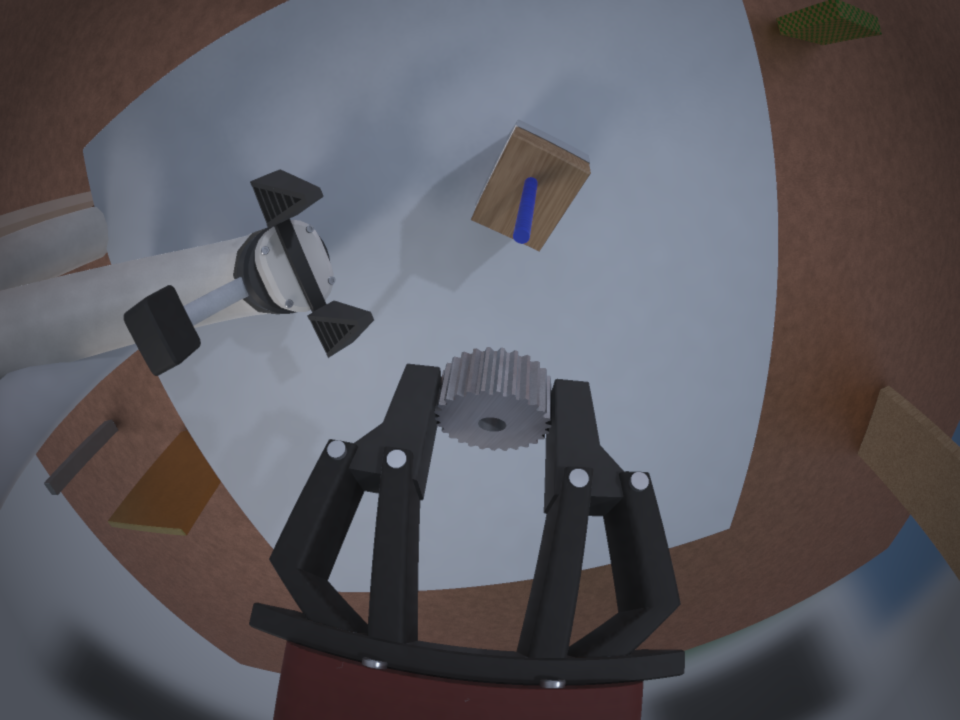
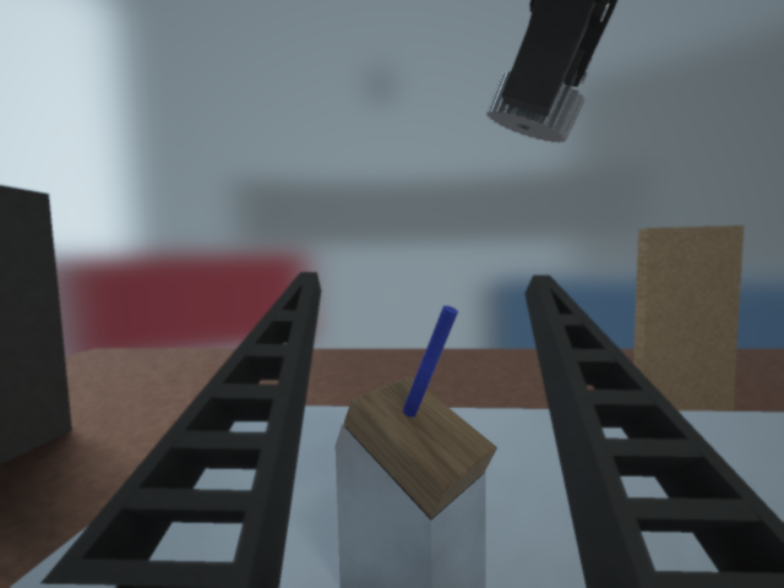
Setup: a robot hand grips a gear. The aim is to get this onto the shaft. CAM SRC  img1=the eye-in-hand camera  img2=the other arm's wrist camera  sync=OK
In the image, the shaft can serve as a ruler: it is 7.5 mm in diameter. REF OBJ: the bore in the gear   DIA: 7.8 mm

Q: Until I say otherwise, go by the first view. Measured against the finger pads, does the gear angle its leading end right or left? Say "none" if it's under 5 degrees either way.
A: none

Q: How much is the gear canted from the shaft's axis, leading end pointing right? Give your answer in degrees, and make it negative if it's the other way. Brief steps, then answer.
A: Leading end at (496, 383)
10 mm back along its center line: (493, 412)
If it were straight, that would be at (491, 411)
The difference has a component of 2.5 px right
At about 3.59 px/mm, that's 2.5 / 3.59 = 0.7 mm
Its tail end leans asin(0.7 / 10) = 4° that way, so its leading end points left
=> -4

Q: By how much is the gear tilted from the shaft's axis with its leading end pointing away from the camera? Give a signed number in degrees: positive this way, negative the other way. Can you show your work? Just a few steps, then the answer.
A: If it were straight, the gear would be seen about 53° from end-on
It's seen about 54° from end-on
Its tail end leans 54 - 53 = 1° farther from the camera, so its leading end points closer to the camera
=> -1

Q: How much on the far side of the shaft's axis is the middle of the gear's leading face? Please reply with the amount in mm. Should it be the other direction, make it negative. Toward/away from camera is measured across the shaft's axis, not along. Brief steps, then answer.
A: The first view: leading end at (496, 383), shaft at (521, 236)
The second view: leading end at (525, 127), shaft at (450, 309)
Let g be the gap along the axis, d the offset away from the first view's camera, and s the offset to the right in the first view
s ≈ 0.9 mm
In the first view it looks 42.6 mm out along the axis: 0.52 g + 0.85 d = 42.6
In the second view it looks 76.5 mm out along the axis: 0.94 g - 0.06 d + 0.34 s = 76.5
Solving: g = 81.1 mm, d = 0.5 mm
=> 0.5
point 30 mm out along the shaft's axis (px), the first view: (513, 276)
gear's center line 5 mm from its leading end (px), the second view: (530, 114)
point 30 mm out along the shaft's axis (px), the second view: (474, 249)
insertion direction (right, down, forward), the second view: [-0.29, 0.89, 0.36]
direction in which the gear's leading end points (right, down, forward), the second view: [-0.34, 0.89, 0.30]
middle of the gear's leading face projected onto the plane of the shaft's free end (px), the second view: (452, 309)
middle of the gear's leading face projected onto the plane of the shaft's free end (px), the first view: (523, 238)
